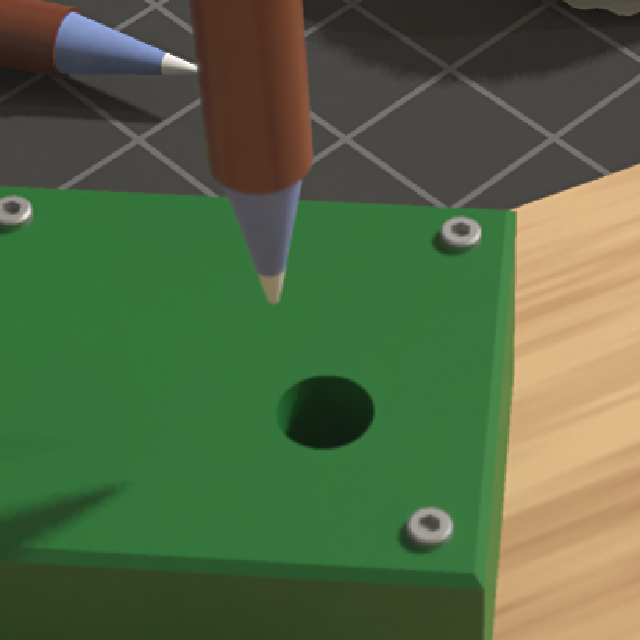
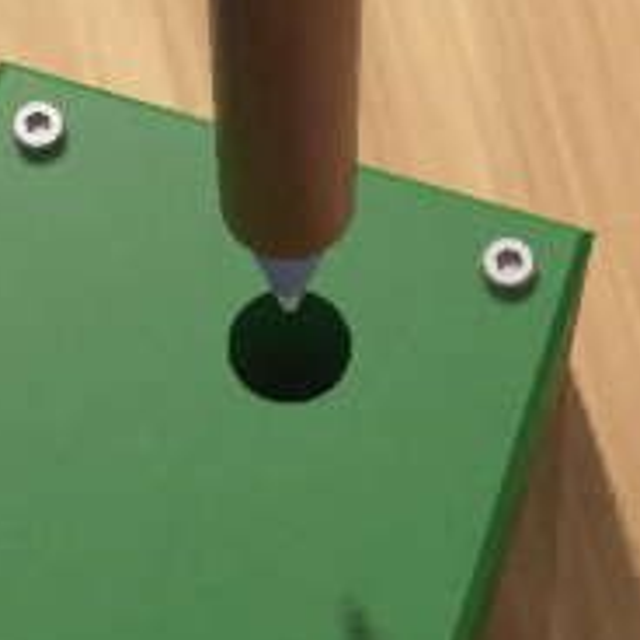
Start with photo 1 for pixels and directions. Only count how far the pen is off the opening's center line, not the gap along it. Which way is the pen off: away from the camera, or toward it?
toward

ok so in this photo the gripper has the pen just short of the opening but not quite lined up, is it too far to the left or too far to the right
too far to the left

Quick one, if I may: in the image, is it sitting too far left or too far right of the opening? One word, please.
left

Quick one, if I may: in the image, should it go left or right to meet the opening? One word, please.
right
